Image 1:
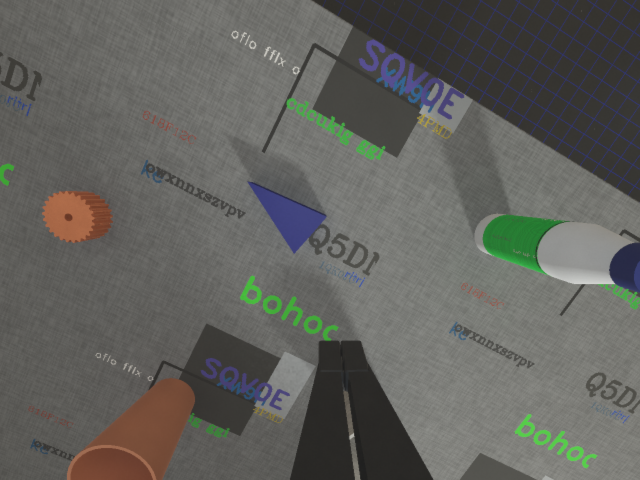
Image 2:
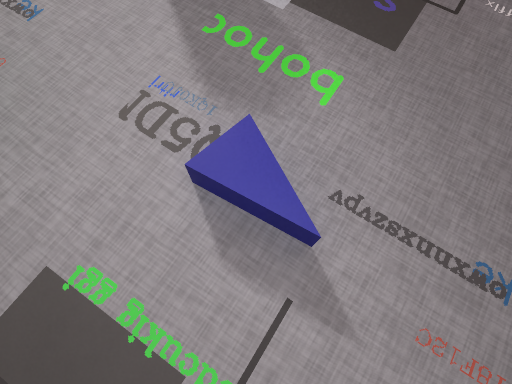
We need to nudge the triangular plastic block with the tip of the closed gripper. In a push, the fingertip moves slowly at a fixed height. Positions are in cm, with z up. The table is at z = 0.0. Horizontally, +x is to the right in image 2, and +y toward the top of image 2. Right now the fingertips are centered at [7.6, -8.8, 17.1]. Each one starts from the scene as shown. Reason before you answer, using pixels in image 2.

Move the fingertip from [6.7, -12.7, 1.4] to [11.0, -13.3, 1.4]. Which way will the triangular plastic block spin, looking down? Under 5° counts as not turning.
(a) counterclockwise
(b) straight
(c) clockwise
Center of mass: [249, 177]
Path: [178, 154] to [248, 164]
Looking along the push, its line passes 0.8 cm left of the center of mass.
Pushing on the left turns it clockwise.
Answer: c

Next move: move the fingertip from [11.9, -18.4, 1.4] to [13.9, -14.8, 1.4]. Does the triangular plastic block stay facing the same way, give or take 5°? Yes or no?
Center of mass: [249, 177]
Path: [263, 245] to [295, 187]
Looking along the push, its line passes 2.7 cm right of the center of mass.
Pushing on the right turns it counterclockwise.
Answer: No

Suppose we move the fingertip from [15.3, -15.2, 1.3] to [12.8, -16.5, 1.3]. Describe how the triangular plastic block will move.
Center of mass: [249, 177]
Path: [319, 194] to [278, 213]
Looking along the push, its line passes 2.8 cm left of the center of mass.
Pushing on the left turns it clockwise.
Answer: It slides, and turns clockwise by about 30° (seen from above).
